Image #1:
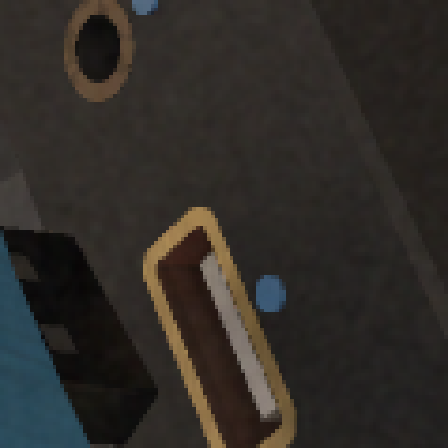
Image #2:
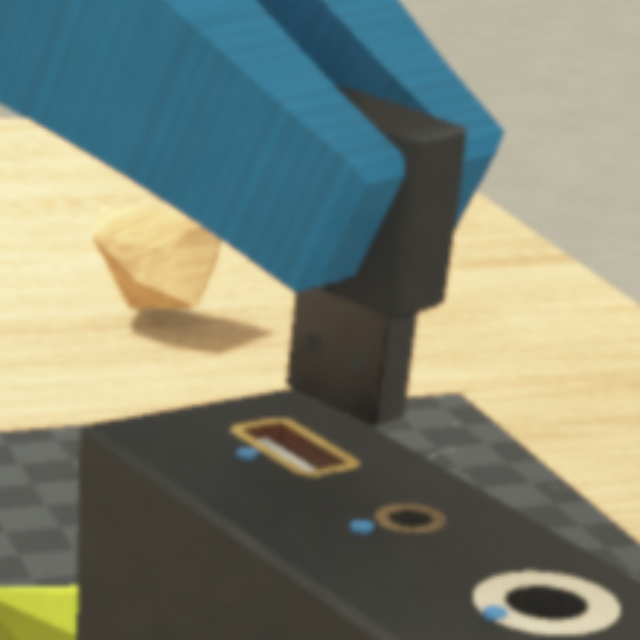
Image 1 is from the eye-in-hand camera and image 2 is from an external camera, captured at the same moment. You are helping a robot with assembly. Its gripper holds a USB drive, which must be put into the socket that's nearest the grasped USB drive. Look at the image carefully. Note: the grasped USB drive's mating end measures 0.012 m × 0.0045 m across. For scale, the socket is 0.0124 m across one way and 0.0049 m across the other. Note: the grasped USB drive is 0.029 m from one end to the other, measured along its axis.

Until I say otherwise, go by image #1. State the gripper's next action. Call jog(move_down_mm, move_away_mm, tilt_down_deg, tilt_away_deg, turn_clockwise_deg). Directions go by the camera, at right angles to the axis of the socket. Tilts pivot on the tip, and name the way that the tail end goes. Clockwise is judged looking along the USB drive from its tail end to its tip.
jog(0.1, -4.6, 3, -2, 14)
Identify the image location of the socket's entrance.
(217, 342)
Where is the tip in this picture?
(99, 338)
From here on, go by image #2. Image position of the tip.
(344, 401)
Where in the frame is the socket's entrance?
(293, 446)
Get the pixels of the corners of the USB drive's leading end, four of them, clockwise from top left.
(283, 385), (314, 375), (406, 417), (374, 428)
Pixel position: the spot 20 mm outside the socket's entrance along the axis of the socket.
(304, 251)
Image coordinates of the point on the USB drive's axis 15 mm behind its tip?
(361, 257)
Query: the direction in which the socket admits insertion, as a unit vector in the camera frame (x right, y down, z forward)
[0.00, 0.92, 0.38]
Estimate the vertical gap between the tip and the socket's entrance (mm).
4.9 mm
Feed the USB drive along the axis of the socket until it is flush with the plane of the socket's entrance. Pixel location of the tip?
(341, 447)
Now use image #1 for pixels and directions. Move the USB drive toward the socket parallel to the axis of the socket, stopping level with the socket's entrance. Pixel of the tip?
(162, 339)
